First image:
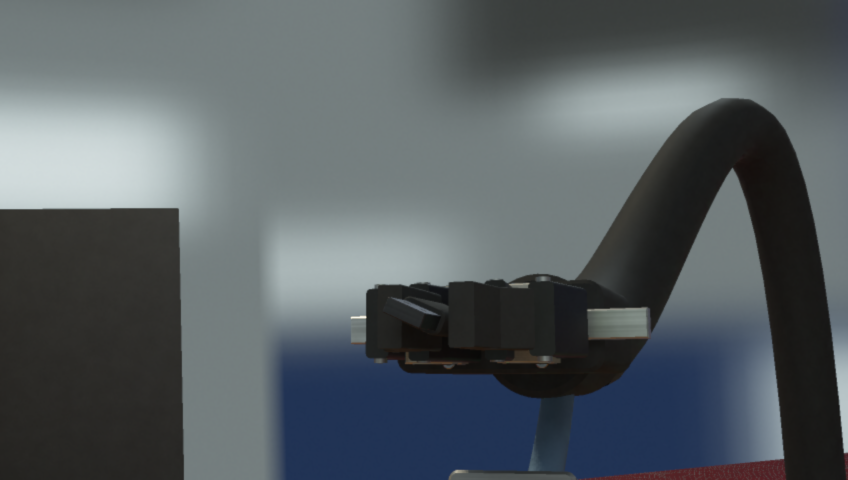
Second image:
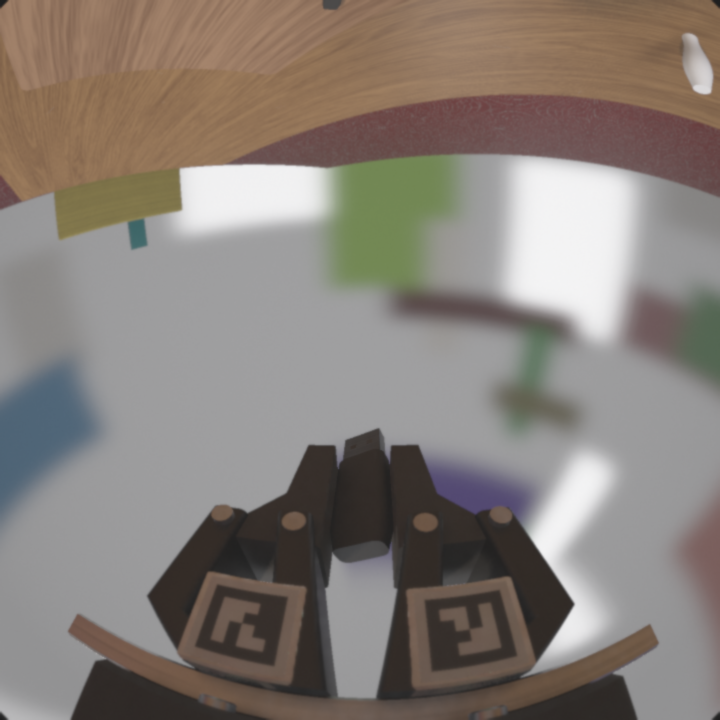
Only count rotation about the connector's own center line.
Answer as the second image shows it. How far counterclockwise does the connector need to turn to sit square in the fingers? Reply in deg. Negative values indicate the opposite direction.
-24

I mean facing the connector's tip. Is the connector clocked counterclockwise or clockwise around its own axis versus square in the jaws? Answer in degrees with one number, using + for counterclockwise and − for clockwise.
-24
